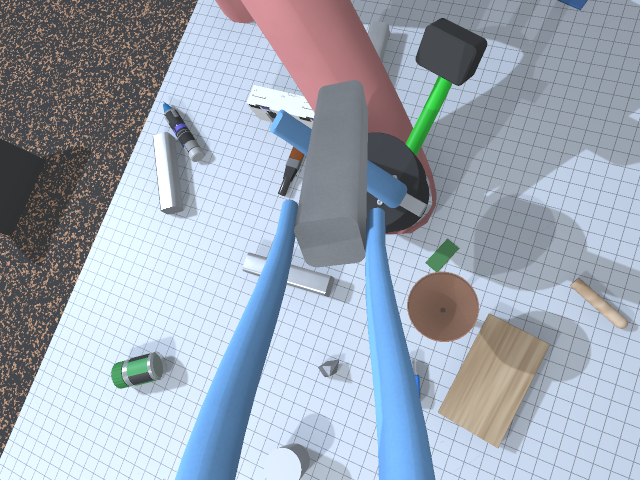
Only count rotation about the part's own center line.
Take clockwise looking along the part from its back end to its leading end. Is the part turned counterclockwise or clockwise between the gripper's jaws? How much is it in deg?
Counterclockwise, 17°

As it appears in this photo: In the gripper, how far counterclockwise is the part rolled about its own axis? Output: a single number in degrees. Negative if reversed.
17

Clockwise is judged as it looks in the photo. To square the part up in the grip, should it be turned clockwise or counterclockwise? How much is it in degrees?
Clockwise, 17°

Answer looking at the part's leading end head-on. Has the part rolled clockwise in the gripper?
Yes
